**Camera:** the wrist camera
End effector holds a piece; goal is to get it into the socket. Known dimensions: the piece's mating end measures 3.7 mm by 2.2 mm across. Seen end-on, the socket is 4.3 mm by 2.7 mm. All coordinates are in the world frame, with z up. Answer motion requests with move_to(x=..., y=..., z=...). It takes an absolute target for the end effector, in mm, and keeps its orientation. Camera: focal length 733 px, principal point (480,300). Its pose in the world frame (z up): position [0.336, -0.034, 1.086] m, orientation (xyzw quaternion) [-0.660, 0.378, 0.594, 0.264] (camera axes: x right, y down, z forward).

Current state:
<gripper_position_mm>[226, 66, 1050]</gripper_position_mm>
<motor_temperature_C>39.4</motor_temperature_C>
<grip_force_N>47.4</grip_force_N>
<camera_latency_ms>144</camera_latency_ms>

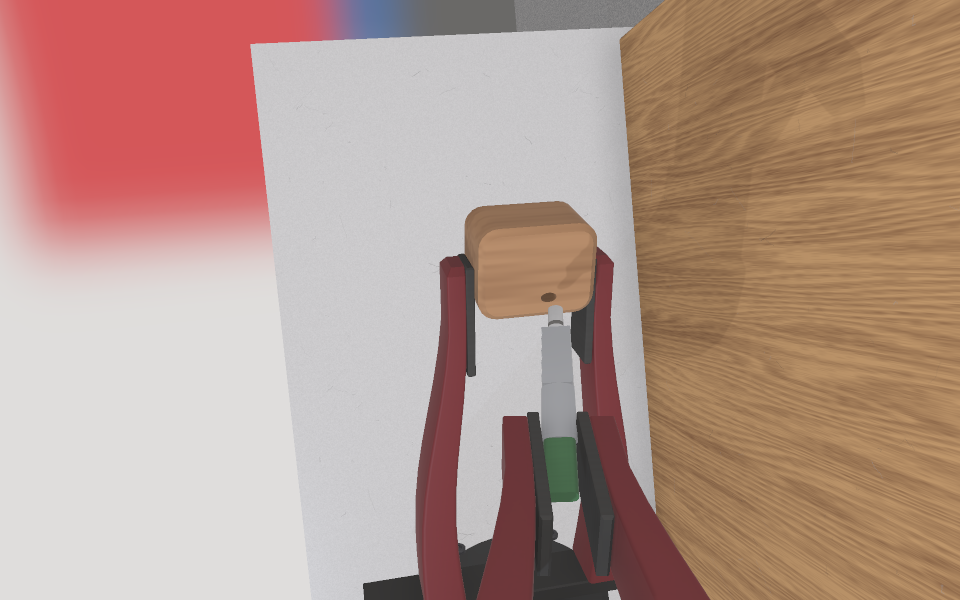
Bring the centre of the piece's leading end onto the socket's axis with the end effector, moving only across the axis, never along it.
move_to(x=226, y=66, z=1050)
